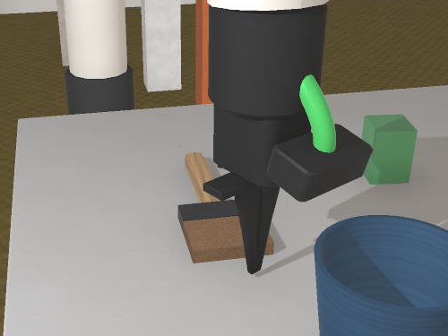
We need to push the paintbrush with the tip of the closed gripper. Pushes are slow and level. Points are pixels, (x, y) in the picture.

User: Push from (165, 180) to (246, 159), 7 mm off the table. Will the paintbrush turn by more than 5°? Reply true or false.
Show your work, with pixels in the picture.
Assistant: In the picture, it goes mostly right.
The center of mass is at (216, 211).
The push's line passes above the center of mass.
Pushing right, above the center of mass, turns it clockwise.
Answer: true
